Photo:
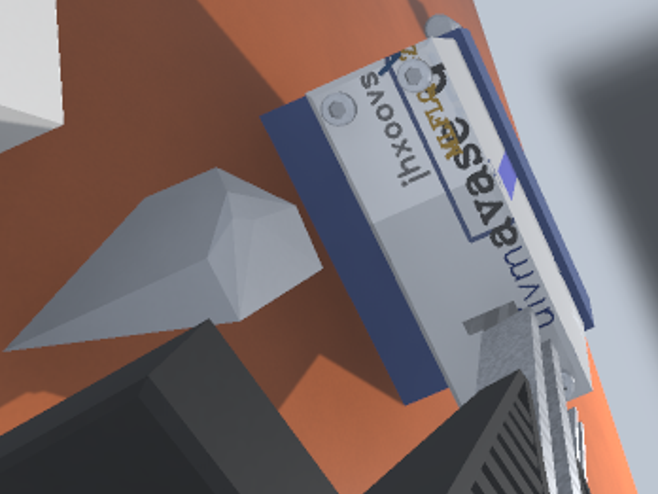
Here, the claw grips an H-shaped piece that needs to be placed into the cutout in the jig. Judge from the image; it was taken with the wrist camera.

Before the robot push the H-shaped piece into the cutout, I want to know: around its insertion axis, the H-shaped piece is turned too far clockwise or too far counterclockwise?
Too far counterclockwise

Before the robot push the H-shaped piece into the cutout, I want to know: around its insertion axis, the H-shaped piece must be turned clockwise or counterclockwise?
Clockwise

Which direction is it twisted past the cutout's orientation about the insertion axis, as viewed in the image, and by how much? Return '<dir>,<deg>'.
counterclockwise,6

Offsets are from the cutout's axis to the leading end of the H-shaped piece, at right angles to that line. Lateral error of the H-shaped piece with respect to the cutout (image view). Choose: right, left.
Right

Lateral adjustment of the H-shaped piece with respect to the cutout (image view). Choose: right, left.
Left

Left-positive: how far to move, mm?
4.2 mm
